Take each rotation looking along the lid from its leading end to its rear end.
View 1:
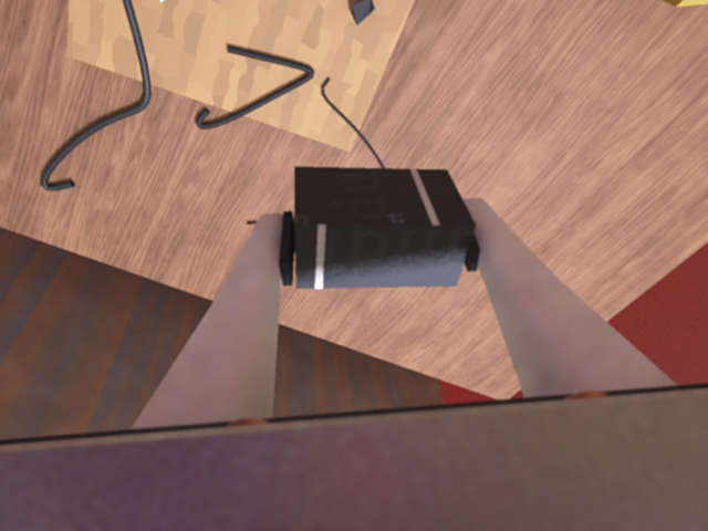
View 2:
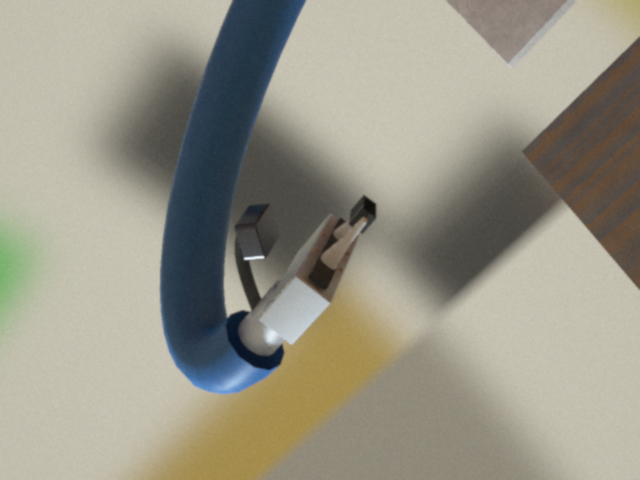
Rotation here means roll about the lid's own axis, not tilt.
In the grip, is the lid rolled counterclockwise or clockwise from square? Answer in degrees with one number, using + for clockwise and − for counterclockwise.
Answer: -8
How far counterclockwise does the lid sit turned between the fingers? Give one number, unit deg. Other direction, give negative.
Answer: 8
